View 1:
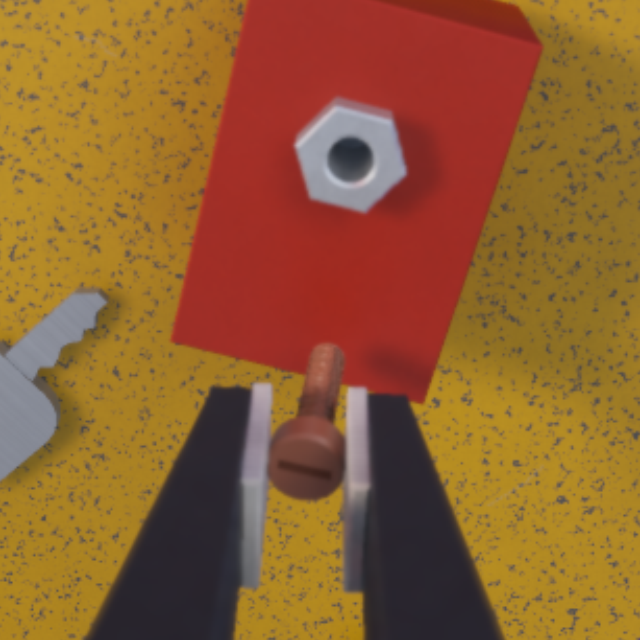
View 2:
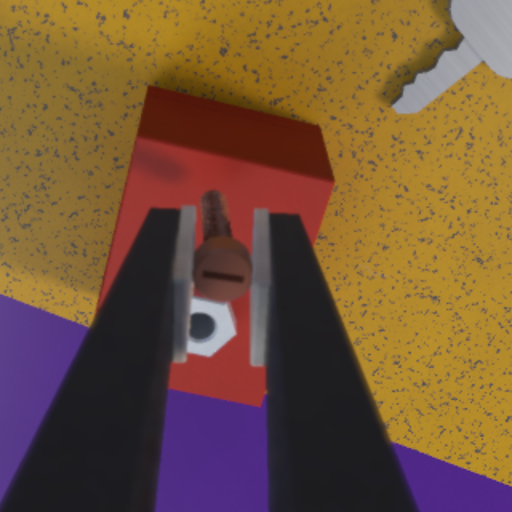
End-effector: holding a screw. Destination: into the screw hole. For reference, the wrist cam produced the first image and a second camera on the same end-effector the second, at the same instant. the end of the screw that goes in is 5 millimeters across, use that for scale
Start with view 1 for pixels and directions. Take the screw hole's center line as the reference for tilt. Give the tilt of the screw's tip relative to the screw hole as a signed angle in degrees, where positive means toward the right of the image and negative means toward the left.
+4°
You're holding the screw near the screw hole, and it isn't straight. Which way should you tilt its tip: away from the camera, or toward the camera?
away
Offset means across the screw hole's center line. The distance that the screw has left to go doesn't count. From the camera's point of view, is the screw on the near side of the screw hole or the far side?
The far side.
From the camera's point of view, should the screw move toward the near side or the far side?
Toward the near side.
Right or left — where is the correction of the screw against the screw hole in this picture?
Right
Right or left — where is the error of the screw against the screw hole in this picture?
Left
